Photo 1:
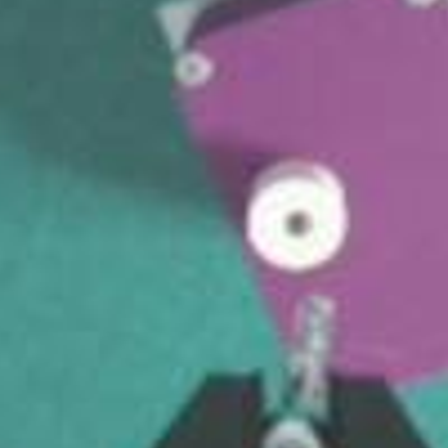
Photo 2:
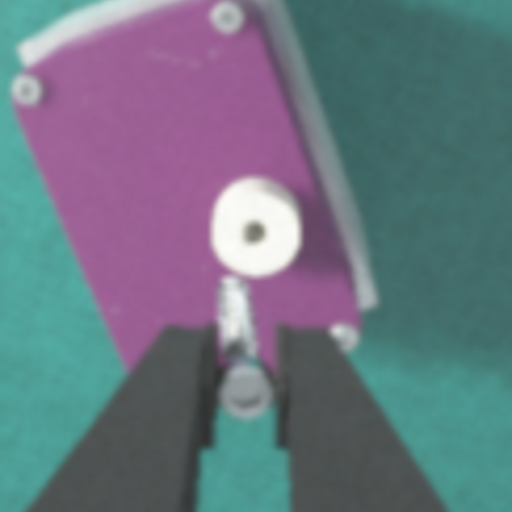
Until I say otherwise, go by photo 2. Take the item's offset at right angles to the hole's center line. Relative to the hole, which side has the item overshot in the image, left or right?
Left
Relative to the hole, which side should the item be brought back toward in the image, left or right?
Right
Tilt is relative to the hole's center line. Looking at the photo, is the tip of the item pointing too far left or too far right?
It's pointing too far left.
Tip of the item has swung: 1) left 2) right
1
